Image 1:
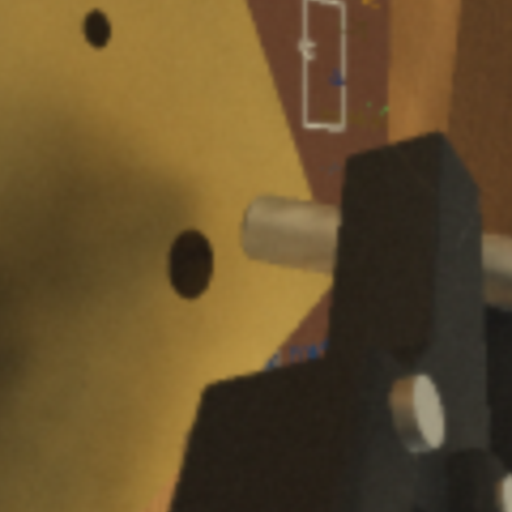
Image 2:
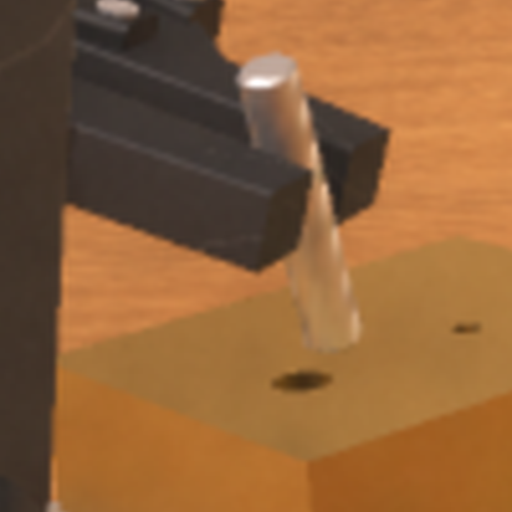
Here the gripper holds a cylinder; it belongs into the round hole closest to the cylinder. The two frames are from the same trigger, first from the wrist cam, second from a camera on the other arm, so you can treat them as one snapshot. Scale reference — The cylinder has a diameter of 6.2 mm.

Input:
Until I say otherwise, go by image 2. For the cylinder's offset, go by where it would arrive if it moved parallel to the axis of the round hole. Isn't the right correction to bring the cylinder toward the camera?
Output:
No

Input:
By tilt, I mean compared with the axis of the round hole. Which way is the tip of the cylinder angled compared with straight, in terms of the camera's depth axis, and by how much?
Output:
Away from the camera, 16°

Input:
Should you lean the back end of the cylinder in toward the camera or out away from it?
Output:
away

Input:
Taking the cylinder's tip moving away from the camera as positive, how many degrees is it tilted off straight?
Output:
16°

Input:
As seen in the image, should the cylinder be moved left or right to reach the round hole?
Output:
Left

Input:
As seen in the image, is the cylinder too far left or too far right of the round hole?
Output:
Too far right

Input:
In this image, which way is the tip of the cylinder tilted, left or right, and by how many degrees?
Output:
Right, 8 degrees

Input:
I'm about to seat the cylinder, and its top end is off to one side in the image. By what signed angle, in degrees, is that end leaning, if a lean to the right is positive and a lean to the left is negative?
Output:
-8°
